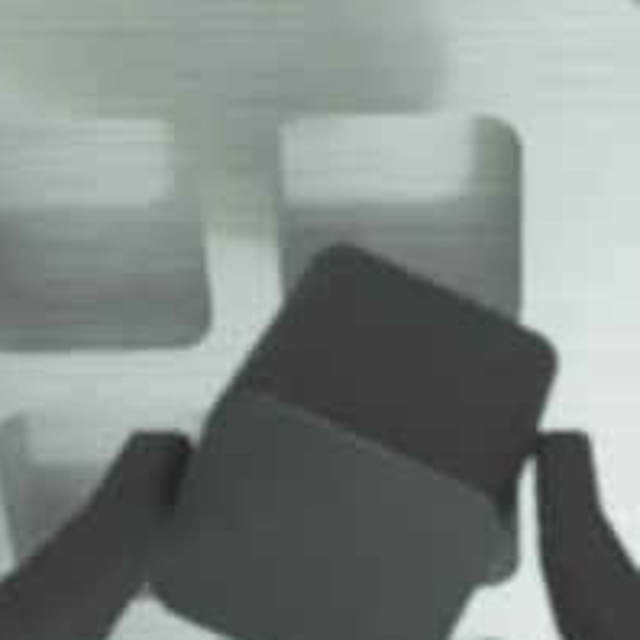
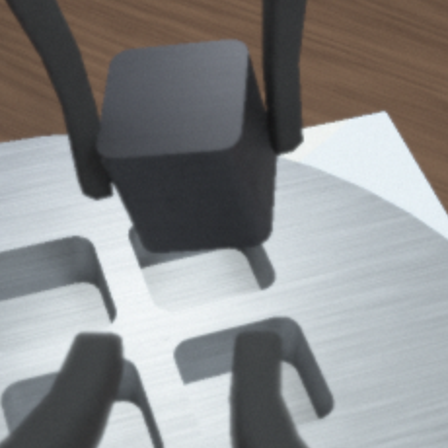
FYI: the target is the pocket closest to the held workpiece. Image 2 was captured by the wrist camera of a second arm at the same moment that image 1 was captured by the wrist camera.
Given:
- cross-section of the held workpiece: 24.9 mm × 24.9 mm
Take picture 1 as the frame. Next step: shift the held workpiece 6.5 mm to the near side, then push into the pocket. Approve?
Not yet. Swing the held workpiece's back end 14 degrees right and 2 degrees to the near side, pivoting on its leading end. Roll it 23 degrees counterclockwise, as seen from its back end. Then make that move, and push it straight in.
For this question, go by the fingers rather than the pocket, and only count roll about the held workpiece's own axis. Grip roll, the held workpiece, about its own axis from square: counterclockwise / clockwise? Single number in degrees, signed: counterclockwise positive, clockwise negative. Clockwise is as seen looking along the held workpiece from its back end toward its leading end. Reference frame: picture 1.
-23
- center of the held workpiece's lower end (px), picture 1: (402, 392)
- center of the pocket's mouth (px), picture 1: (400, 234)
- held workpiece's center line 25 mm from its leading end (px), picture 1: (327, 544)
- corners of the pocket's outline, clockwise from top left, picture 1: (265, 117), (524, 113), (523, 342), (284, 347)
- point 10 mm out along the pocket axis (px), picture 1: (399, 273)
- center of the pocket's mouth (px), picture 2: (201, 254)
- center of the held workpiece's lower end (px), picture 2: (210, 196)
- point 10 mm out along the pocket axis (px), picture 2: (200, 220)
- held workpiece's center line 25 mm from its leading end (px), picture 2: (176, 106)
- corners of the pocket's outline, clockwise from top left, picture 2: (123, 224), (241, 198), (281, 285), (157, 315)
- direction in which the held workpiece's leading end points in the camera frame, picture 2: [0.16, 0.51, 0.84]
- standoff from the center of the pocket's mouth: 23.0 mm
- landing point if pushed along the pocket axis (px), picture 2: (211, 277)
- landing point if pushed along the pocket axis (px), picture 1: (403, 291)
